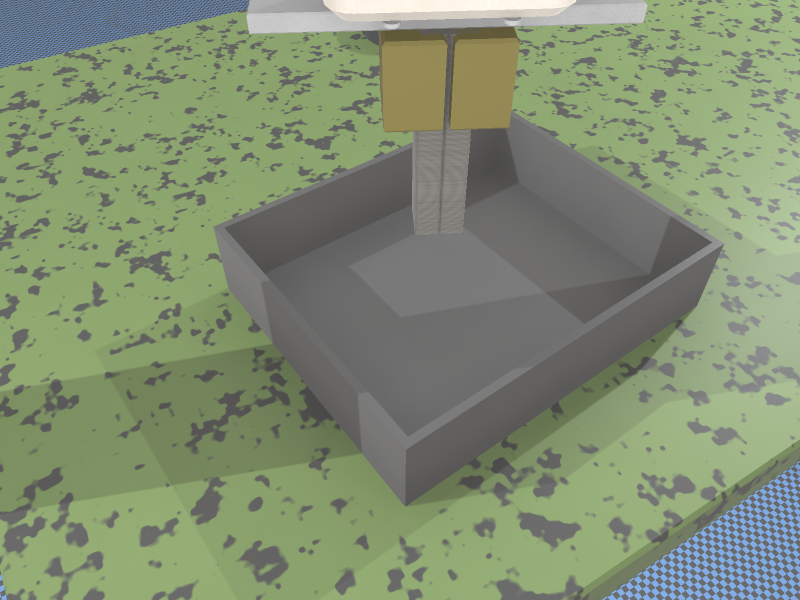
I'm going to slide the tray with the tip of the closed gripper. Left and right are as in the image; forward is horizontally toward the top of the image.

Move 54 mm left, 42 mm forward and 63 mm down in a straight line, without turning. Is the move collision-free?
Yes
